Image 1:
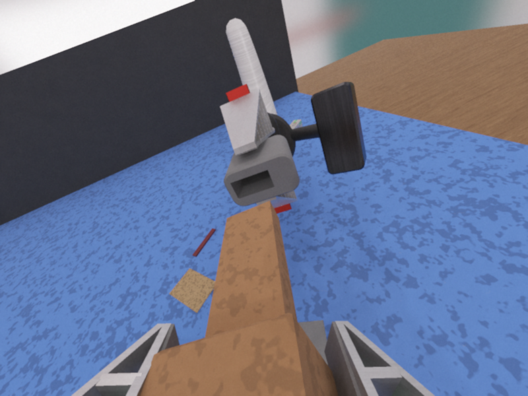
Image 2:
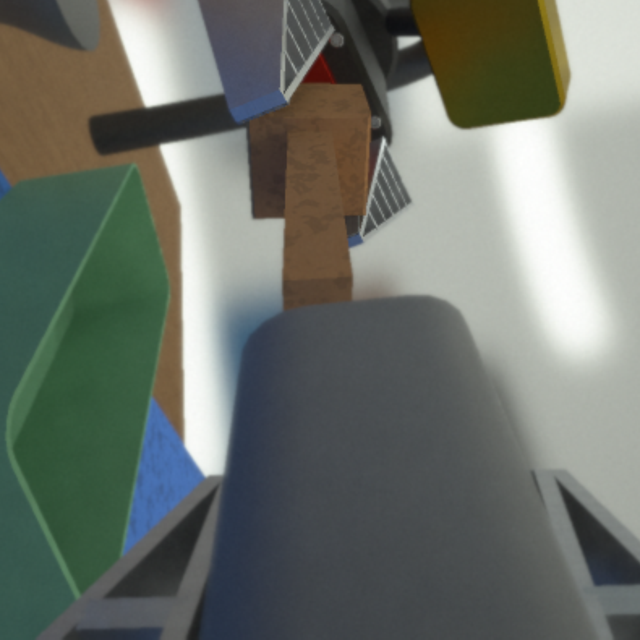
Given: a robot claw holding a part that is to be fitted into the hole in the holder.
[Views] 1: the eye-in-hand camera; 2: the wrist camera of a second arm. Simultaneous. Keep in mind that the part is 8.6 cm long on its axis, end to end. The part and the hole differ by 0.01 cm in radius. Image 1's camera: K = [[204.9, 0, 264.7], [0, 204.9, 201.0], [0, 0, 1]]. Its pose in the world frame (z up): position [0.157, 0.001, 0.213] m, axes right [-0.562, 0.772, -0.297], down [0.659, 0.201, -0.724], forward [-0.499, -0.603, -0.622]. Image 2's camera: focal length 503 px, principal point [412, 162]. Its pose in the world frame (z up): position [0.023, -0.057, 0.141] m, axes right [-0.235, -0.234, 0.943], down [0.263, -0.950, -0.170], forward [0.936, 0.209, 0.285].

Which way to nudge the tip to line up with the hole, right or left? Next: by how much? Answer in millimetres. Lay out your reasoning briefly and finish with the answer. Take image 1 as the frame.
Tip at [253, 217], hole at [252, 184]
Gap along the axis ≈ 24.9 mm
Pushed straight in, it lands at [255, 192]
Its miss has a component of 3.3 px right
Scale that way ≈ 1.69 px/mm
Offset = 3.3 / 1.69 = 2.0 mm
=> 2.0 mm left
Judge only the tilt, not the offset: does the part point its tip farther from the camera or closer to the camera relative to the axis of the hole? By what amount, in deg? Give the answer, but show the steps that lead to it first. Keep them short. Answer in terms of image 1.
Tip at [253, 217]
50 mm back along its center line: [253, 320]
If it were straight, that would be at [244, 321]
The difference has a component of 1.4 px closer to the camera
At about 1.86 px/mm, that's 1.4 / 1.86 = 0.8 mm
Its back end leans asin(0.8 / 50) = 1° that way, so its tip points farther from the camera
=> 1° farther
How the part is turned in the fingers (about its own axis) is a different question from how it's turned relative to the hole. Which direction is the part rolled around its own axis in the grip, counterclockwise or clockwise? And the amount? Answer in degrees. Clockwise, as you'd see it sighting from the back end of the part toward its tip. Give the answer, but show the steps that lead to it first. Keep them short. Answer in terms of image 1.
Across its tip, its midline runs from [232, 226] to [274, 209]
Square in the fingers, that would run from [229, 218] to [276, 217]
So it's rolled about 26° counterclockwise
=> 26° counterclockwise
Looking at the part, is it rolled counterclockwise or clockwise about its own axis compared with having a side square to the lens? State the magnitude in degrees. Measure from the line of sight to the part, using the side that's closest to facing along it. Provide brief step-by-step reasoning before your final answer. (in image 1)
Across its tip, its midline runs from [232, 226] to [274, 209]
Square to the camera, that would run from [229, 218] to [276, 217]
So it's rolled about 26° counterclockwise
=> 26° counterclockwise
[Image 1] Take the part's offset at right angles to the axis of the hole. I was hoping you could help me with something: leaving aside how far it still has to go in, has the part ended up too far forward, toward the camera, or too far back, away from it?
back
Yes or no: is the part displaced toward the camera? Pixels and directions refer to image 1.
No
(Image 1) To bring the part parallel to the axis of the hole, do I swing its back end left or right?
Left
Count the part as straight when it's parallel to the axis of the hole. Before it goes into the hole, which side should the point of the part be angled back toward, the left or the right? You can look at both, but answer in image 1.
It should be angled back toward the right.
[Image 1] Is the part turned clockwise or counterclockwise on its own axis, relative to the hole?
Counterclockwise
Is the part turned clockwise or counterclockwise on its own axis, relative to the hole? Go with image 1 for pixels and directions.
Counterclockwise
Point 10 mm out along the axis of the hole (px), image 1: [251, 193]
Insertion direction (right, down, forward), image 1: [0.00, -0.53, 0.85]
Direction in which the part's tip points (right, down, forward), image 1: [-0.05, -0.52, 0.85]
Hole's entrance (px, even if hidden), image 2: [366, 461]
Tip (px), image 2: [317, 332]
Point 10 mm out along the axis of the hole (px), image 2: [358, 396]
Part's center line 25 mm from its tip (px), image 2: [313, 244]
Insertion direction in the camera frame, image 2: [0.19, 0.41, -0.89]
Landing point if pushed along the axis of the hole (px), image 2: [322, 472]
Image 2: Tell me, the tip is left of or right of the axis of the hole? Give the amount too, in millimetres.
5.5 mm left
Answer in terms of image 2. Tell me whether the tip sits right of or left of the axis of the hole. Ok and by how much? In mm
5.5 mm left
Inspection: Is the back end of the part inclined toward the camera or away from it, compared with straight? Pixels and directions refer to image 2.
The back end is inclined 3° toward the camera.
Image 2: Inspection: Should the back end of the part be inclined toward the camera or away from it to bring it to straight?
The back end should be inclined 3° away from the camera.
